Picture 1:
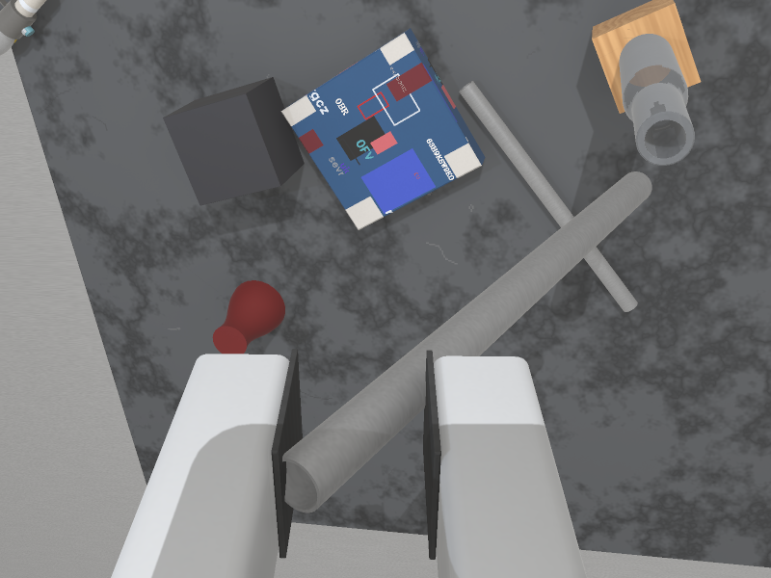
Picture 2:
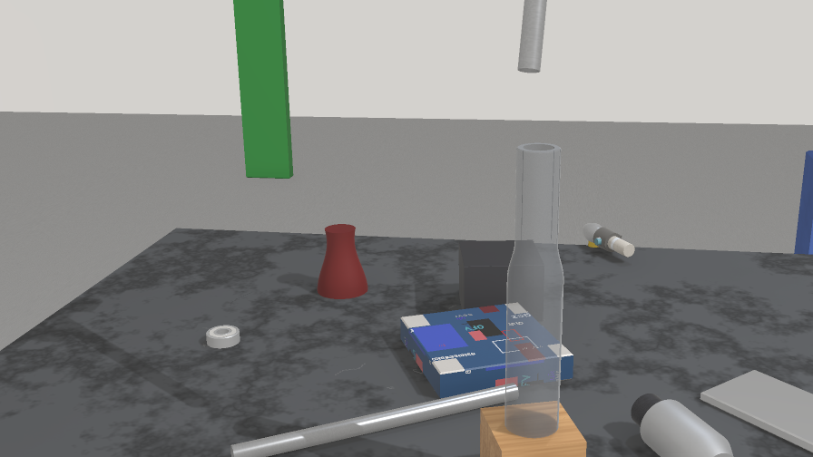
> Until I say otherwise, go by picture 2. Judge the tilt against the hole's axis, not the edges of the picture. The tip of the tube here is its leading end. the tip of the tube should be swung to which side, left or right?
right
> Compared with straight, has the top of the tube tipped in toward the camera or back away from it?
It has tipped 19 degrees back away from the camera.
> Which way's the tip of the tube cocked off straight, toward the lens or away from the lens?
Toward
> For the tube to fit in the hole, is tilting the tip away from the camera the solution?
Yes
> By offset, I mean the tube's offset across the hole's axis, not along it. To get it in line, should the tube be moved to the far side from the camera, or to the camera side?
To the camera side, 7.7 mm.
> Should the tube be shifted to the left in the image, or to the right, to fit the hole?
It should be shifted to the right.
